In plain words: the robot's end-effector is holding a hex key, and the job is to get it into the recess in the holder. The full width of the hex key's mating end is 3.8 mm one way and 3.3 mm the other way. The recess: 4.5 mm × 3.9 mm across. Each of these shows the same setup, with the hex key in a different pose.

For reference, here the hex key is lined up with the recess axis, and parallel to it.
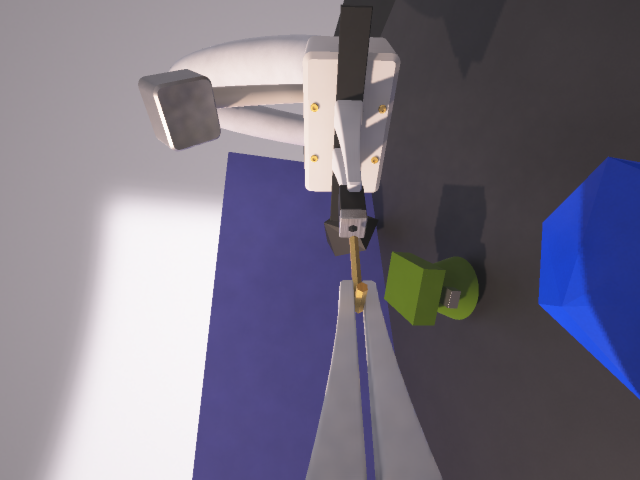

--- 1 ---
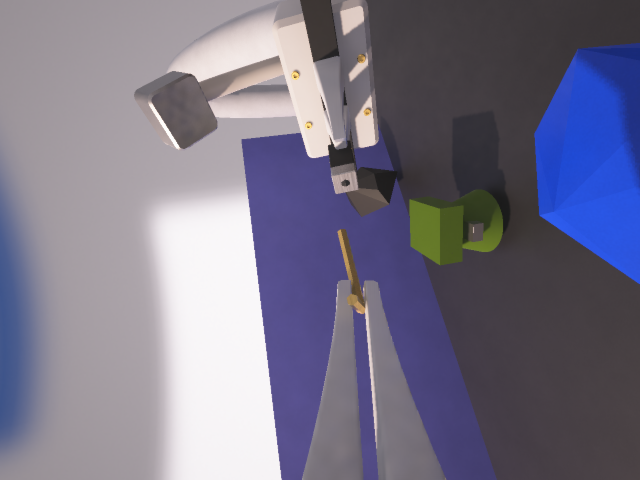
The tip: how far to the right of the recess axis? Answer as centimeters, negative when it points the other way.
-0.46

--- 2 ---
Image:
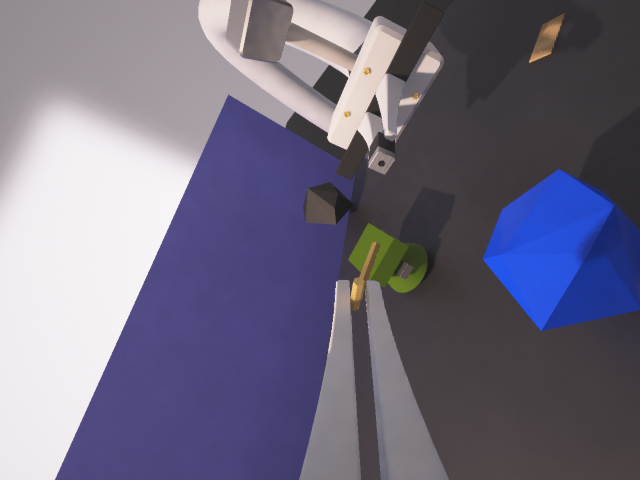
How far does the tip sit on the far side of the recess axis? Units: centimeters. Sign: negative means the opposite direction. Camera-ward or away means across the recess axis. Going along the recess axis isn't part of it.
-0.12
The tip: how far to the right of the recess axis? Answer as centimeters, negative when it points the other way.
-0.19

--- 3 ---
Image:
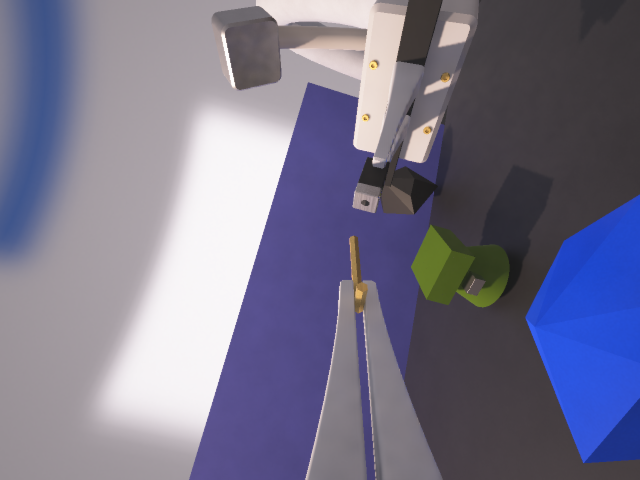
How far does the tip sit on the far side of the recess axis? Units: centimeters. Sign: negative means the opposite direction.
-0.15

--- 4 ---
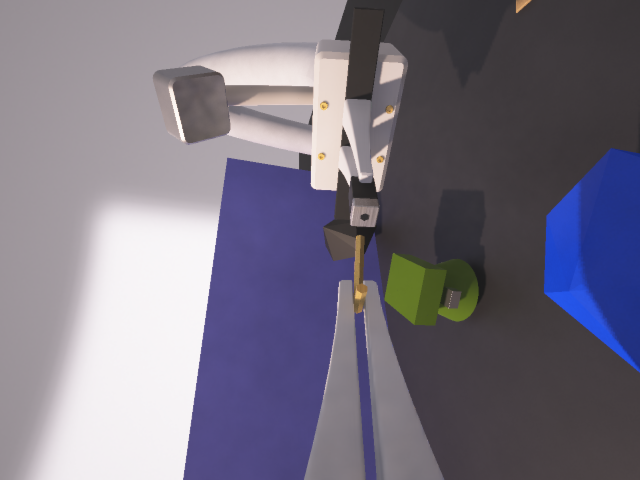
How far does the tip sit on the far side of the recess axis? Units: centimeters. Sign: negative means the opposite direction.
0.04
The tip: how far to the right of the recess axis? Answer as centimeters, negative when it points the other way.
-0.30

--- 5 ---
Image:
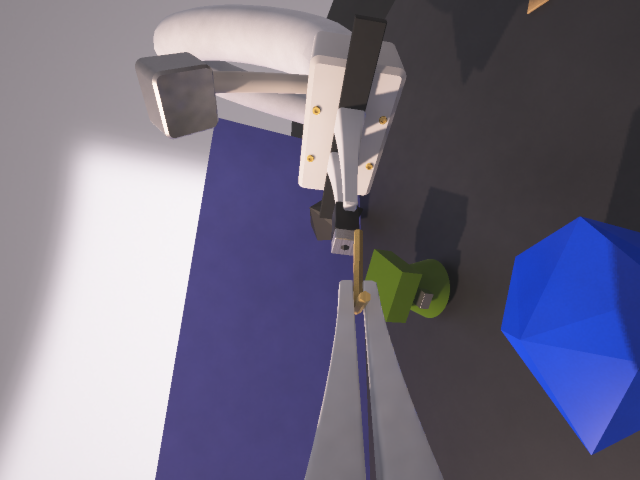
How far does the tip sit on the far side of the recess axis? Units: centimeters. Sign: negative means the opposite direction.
-1.60
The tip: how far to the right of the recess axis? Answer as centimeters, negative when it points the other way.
0.59

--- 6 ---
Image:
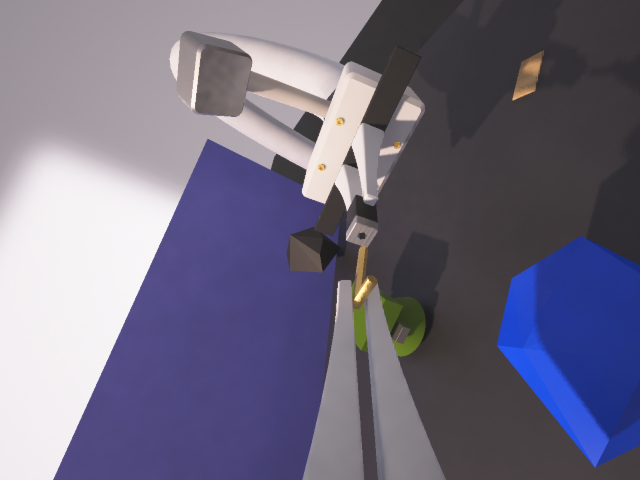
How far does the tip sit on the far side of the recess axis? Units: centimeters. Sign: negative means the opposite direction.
-0.13
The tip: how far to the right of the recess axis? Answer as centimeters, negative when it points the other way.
0.05

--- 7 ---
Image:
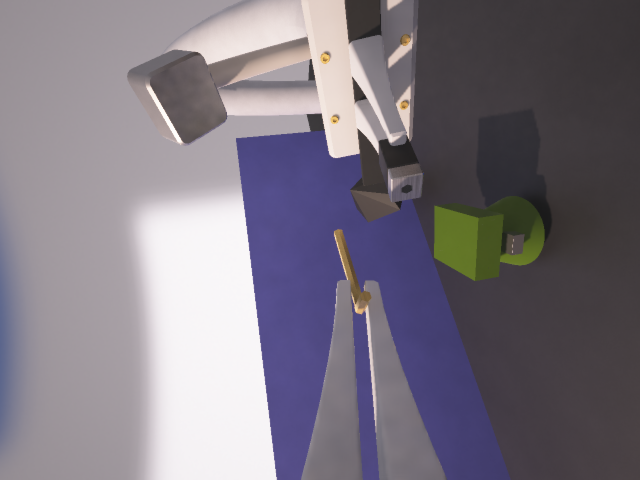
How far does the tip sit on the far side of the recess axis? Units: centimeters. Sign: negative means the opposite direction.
1.21
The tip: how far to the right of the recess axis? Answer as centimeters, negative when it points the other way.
-2.88
